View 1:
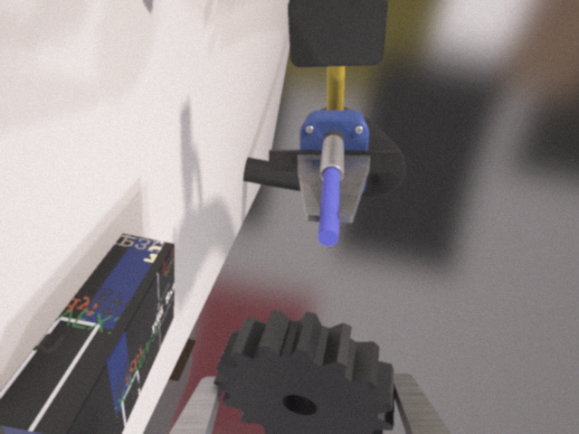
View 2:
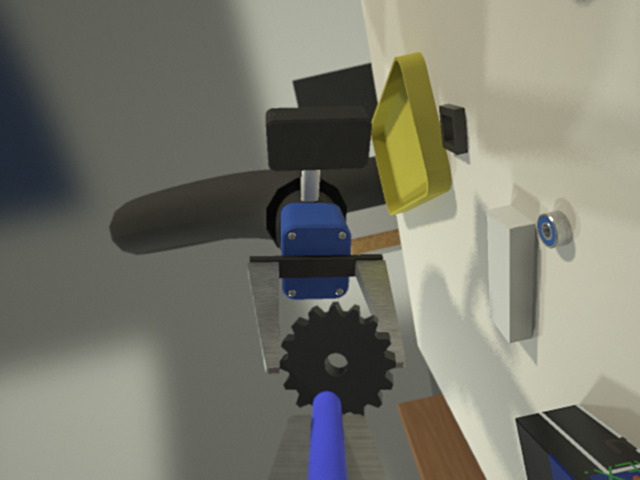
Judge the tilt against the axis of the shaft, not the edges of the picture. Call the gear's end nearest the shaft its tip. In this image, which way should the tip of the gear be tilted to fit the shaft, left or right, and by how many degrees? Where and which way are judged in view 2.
Right, 7 degrees

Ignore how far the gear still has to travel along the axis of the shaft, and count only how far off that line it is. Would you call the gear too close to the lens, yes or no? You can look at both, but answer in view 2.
No

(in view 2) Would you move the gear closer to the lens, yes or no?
Yes

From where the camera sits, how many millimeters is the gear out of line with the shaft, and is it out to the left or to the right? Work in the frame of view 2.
4 mm, to the right

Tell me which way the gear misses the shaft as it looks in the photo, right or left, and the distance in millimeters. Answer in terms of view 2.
Right, 4 millimeters
